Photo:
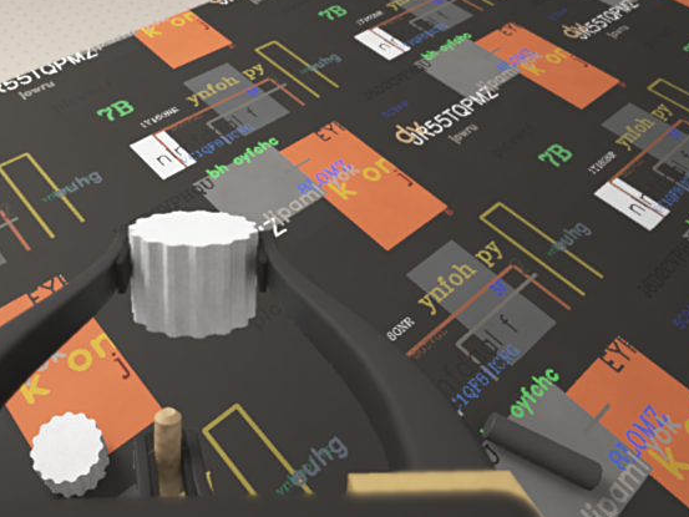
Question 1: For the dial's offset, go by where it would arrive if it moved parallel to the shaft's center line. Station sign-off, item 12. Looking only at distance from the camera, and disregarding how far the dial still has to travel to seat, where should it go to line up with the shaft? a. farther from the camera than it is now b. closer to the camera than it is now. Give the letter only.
b

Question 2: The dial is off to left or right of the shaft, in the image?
Right

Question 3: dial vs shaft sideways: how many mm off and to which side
6.3 mm, right

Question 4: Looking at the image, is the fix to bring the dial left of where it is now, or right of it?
The fix is to bring it left.
